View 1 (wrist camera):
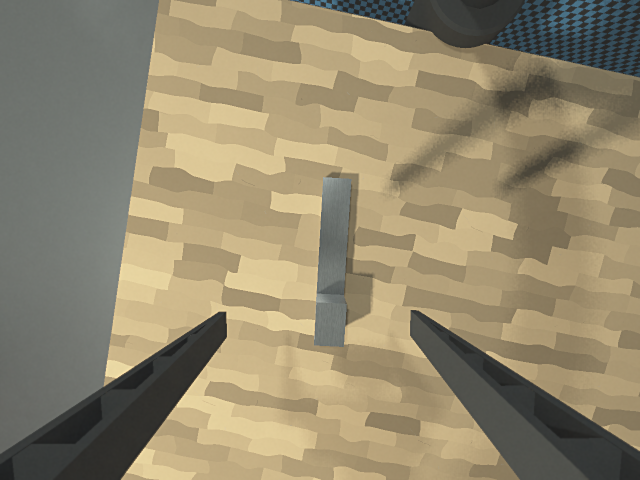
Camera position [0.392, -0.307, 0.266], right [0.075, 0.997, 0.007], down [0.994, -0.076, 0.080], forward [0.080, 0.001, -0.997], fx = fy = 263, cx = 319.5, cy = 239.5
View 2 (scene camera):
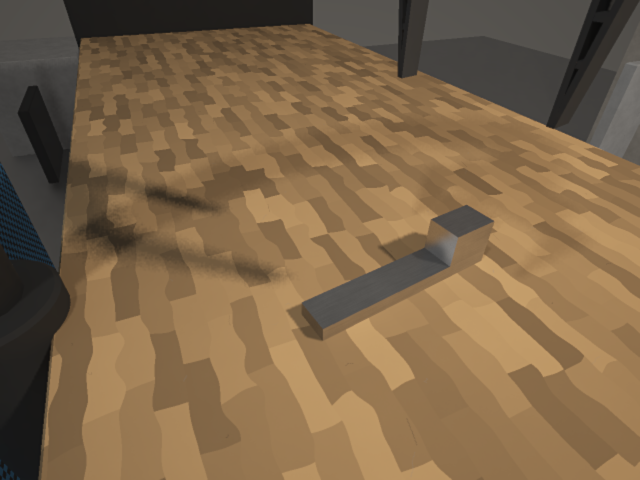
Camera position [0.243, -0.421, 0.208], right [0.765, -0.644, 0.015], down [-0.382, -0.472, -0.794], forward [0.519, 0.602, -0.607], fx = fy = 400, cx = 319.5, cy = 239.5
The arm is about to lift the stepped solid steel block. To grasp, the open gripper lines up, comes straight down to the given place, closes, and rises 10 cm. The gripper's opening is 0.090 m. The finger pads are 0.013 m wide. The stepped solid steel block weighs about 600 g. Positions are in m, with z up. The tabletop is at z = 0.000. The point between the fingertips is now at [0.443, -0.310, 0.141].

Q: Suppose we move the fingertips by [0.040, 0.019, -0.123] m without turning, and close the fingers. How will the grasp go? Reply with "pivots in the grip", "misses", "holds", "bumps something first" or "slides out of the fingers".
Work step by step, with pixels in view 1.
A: Open fingertips: [295, 312] and [387, 311]
Their height above the table: 0.018 m
Way in: clear.
The fingers overlap it by 0.021 m from their tips.
Width at the pads: 0.027 m
Once gripped, the pads press on it head-on.
Weight: about 600 g
Center of mass: [331, 279], 0.032 m horizontally from the middle of where it's gripped
The pads can hold that.
Answer: holds

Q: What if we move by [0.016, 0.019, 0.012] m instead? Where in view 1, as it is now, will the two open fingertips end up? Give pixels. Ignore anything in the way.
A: [262, 366] and [462, 364]

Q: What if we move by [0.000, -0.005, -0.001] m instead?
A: [216, 324] and [399, 323]
